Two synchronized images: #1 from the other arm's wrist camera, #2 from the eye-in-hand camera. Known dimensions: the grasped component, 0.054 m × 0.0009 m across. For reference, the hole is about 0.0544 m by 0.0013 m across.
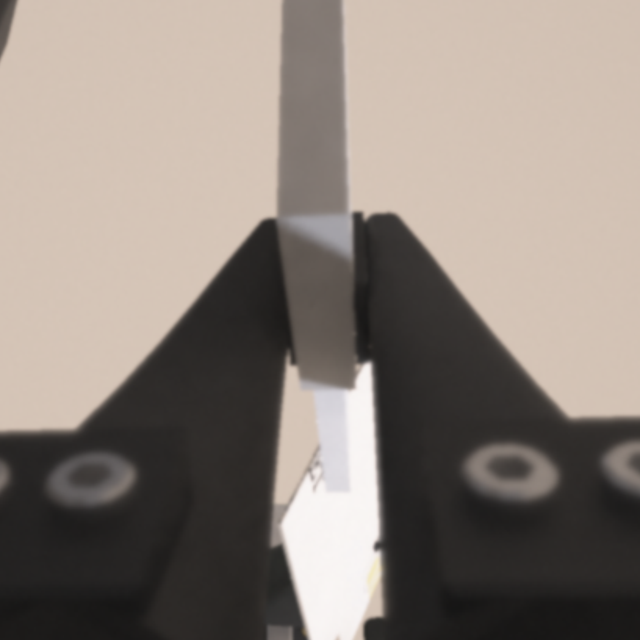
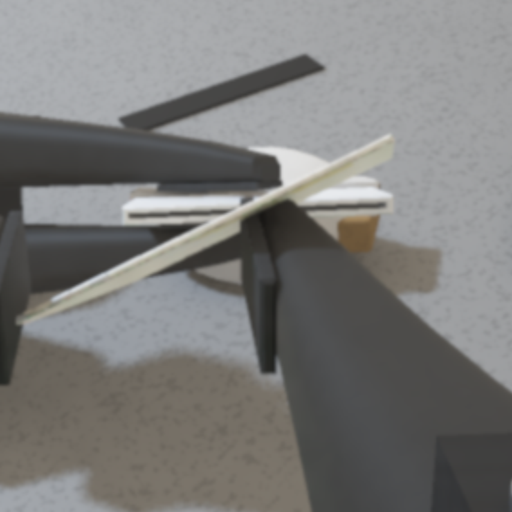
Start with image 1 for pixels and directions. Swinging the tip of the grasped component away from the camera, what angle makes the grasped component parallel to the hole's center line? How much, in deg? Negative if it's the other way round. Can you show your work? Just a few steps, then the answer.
Tip at (339, 408)
50 mm back along its center line: (357, 534)
If it were straight, that would be at (346, 509)
The difference has a component of 26.3 px nearer to the camera
At about 4.01 px/mm, that's 26.3 / 4.01 = 6.6 mm
Its back end leans asin(6.6 / 50) = 8° that way, so its tip points further from the camera
So: -8
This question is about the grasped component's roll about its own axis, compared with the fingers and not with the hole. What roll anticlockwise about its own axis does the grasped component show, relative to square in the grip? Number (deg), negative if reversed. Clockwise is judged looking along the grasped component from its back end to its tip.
23
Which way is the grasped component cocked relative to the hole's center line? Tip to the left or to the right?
Left
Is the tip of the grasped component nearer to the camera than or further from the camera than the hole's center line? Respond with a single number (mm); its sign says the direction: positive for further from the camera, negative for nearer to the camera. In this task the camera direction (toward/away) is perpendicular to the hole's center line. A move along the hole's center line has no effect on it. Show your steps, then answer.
Tip at (339, 408), hole at (335, 341)
Gap along the axis ≈ 24.4 mm
Pushed straight in, it lands at (334, 341)
Its miss has a component of 0.1 px further from the camera
Scale that way ≈ 4.86 px/mm
Offset = 0.1 / 4.86 = 0.0 mm
So: 0.0
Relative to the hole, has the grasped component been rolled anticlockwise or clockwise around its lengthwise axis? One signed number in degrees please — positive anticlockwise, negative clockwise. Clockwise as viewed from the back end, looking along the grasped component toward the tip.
24
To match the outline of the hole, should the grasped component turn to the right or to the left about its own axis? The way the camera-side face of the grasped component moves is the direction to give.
Right
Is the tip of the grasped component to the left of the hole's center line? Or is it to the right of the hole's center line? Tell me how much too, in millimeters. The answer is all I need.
0.2 mm left
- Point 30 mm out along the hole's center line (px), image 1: (341, 422)
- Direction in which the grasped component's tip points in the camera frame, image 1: [-0.14, -0.64, -0.75]
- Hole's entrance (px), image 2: (255, 210)
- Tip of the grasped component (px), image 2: (257, 220)
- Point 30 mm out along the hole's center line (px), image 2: (257, 221)
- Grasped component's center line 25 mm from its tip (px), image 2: (241, 224)
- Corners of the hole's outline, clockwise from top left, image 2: (132, 212), (381, 202), (381, 208), (132, 219)
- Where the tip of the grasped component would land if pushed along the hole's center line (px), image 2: (255, 211)
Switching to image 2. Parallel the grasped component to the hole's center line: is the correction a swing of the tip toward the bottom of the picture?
No
